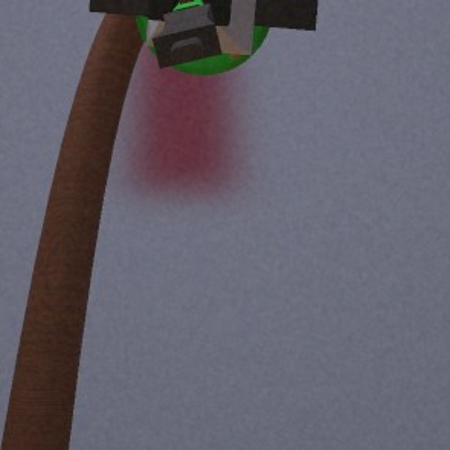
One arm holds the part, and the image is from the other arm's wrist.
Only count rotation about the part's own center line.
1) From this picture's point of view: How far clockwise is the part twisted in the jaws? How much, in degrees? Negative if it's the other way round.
-17.9
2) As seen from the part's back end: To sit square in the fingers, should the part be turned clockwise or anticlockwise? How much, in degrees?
17.9 degrees anticlockwise
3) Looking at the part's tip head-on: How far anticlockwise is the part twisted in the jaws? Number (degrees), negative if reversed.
17.9
